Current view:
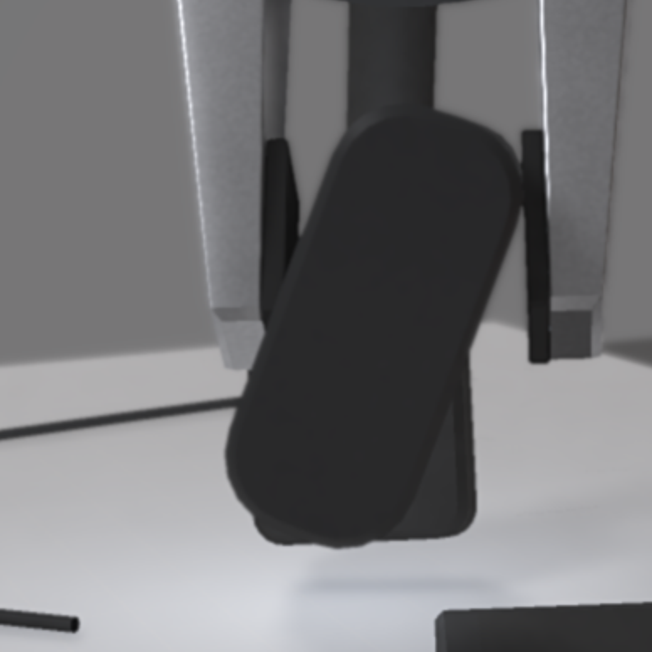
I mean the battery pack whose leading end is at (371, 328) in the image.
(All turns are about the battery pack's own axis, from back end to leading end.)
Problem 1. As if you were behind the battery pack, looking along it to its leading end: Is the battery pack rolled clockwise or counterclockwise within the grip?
counterclockwise

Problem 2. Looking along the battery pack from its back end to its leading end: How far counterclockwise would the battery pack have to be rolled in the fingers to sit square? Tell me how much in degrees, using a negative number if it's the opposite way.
-23

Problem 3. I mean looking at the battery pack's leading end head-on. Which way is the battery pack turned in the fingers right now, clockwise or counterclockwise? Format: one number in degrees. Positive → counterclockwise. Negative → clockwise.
-23

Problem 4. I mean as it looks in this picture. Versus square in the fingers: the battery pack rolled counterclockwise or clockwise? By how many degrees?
23° clockwise
